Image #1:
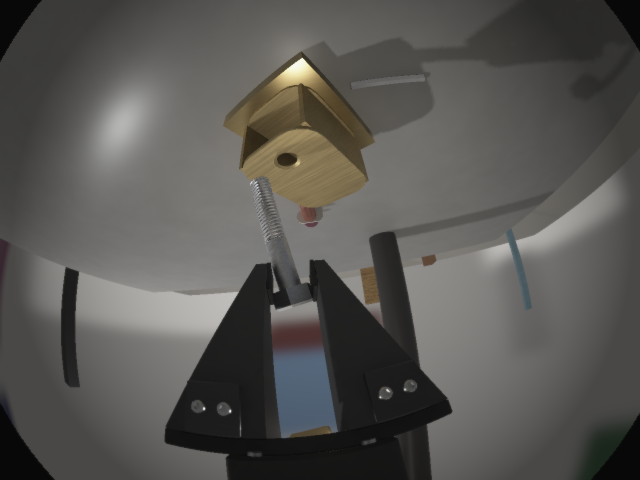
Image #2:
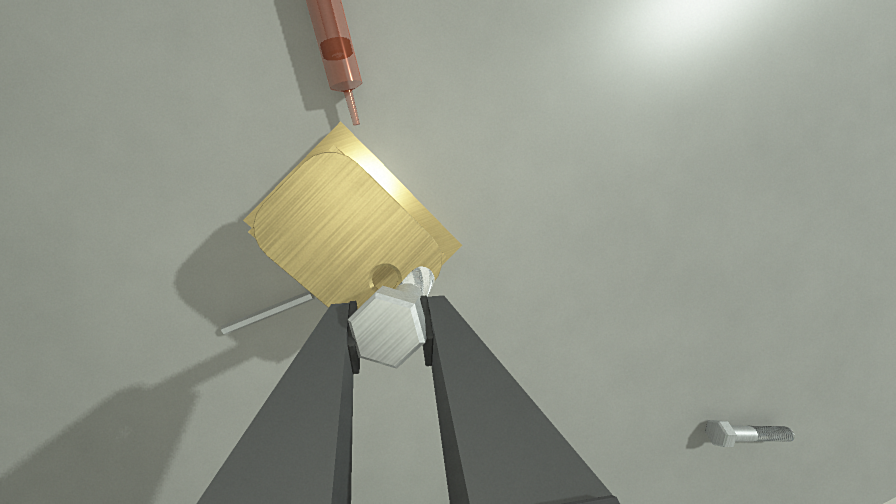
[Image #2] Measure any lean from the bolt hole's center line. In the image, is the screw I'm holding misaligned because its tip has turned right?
Yes
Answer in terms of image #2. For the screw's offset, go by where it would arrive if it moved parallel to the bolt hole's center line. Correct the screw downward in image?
Yes
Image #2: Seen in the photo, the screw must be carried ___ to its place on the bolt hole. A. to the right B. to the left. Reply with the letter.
B
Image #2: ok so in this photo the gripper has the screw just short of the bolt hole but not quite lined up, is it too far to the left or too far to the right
too far to the right
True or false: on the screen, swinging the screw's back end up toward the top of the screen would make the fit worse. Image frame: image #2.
True
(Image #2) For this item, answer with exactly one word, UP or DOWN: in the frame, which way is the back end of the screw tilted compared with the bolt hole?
UP
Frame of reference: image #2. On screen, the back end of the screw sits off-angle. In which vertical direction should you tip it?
Down
